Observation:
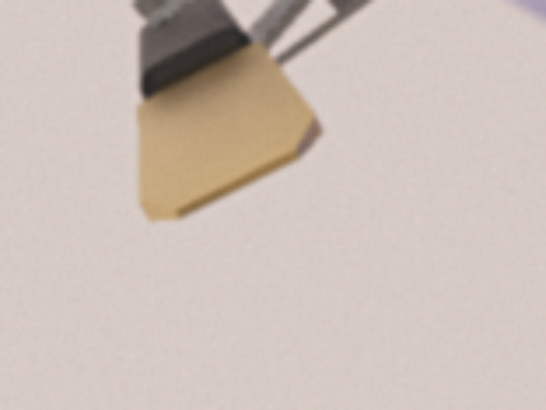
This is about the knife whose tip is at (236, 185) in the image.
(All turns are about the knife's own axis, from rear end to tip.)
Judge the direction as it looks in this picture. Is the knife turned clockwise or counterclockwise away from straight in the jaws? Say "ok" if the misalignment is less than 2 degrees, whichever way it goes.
clockwise
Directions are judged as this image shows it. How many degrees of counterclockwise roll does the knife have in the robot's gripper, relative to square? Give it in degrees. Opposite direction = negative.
-18
